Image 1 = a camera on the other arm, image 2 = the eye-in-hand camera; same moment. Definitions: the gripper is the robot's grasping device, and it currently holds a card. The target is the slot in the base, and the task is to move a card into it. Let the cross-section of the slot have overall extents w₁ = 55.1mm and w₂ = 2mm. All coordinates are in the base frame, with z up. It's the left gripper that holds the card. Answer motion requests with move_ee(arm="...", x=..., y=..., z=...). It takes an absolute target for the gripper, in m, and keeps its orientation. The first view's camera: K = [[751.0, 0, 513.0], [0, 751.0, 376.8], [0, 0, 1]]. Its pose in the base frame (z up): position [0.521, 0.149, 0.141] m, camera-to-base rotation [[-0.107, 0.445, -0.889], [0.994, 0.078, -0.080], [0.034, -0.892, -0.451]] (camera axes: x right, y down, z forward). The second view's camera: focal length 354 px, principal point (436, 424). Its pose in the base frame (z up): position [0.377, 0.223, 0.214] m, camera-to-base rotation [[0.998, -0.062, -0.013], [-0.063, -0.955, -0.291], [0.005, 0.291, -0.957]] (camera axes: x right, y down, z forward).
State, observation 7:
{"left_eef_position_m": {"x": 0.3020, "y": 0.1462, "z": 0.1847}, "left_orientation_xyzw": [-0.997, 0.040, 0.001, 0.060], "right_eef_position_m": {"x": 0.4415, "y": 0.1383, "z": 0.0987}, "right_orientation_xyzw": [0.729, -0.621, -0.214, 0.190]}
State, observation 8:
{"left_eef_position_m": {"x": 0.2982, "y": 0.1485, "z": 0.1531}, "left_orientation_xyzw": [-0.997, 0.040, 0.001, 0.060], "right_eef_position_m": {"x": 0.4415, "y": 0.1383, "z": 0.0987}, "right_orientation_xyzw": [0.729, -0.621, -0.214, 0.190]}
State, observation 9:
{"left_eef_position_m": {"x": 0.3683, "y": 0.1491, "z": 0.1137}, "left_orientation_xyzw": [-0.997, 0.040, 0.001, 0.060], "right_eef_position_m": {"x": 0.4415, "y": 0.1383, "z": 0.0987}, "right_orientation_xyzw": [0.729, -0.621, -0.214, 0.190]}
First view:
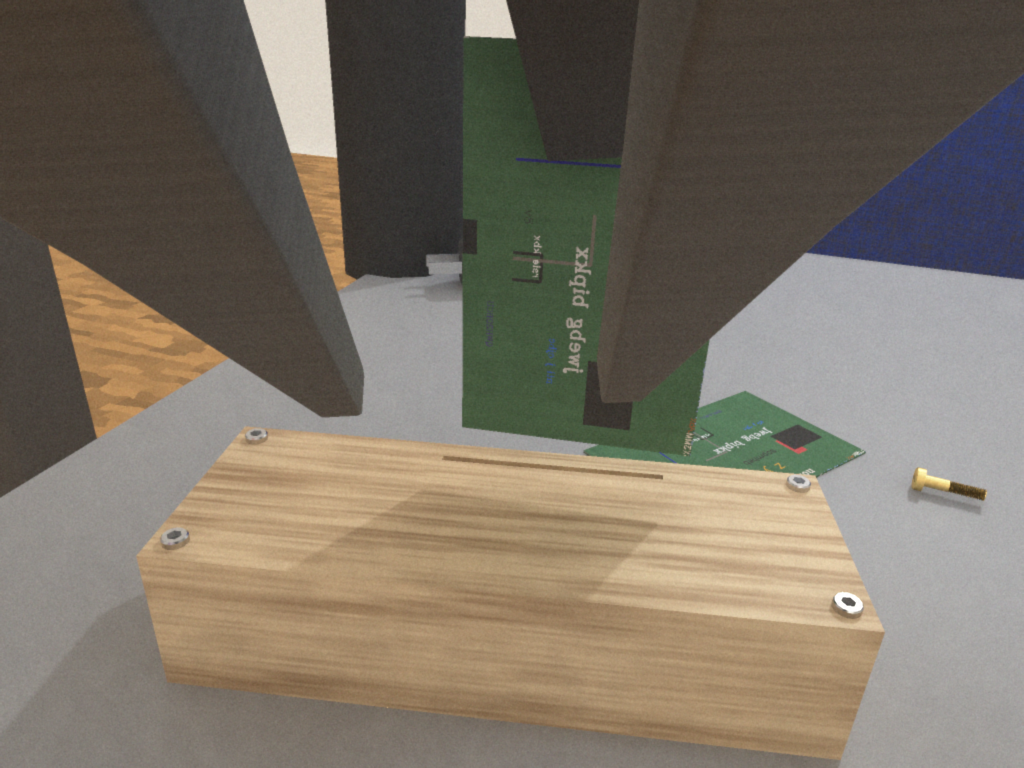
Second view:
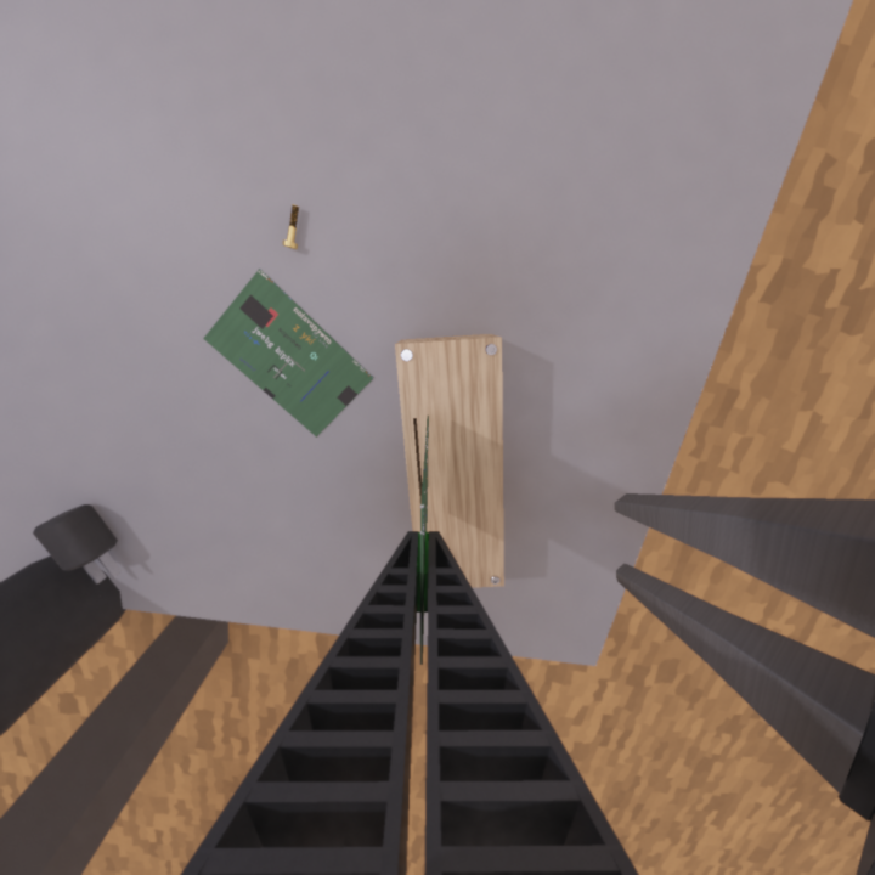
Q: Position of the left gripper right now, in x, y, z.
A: {"x": 0.3683, "y": 0.1491, "z": 0.1137}
